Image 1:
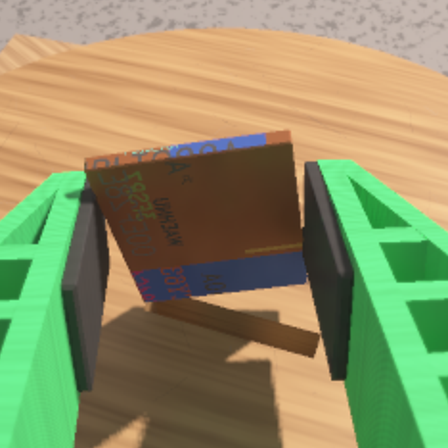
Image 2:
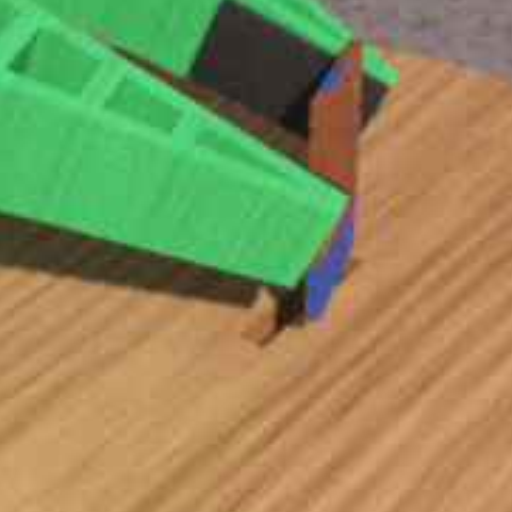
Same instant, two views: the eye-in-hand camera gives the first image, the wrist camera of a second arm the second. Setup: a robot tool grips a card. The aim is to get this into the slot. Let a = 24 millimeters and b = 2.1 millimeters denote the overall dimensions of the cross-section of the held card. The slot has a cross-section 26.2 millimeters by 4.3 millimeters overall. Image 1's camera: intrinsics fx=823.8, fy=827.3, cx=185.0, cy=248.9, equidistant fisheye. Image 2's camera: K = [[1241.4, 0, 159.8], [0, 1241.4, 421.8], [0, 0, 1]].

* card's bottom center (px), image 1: (225, 287)
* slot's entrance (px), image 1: (231, 322)
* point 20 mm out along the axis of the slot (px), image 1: (231, 236)
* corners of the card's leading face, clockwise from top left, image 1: (144, 291), (306, 271), (307, 284), (144, 303)
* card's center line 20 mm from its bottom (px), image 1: (203, 209)
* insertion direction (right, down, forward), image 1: [0.05, 0.61, 0.79]
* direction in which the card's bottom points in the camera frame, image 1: [0.18, 0.53, 0.83]
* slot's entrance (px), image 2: (302, 297)
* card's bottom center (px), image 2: (330, 280)
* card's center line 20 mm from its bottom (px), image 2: (335, 152)
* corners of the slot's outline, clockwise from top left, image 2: (237, 335), (340, 250), (363, 261), (261, 347)
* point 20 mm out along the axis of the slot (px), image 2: (314, 184)
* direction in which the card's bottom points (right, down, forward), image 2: [0.04, 0.81, 0.59]
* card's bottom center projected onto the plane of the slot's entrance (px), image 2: (328, 299)
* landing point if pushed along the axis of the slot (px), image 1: (225, 301)
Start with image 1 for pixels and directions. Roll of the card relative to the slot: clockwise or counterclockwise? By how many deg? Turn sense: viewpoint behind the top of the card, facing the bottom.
counterclockwise, 22 deg
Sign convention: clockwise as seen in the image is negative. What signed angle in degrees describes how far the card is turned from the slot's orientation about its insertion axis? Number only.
22
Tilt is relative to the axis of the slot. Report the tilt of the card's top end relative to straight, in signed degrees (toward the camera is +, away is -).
+6°
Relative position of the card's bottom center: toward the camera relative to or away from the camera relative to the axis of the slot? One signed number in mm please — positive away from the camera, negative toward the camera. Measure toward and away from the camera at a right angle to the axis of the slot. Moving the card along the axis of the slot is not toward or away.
3.7
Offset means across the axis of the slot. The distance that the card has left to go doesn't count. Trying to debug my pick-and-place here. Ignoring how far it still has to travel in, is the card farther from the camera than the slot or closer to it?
Farther
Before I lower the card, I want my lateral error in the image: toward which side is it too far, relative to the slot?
The left.
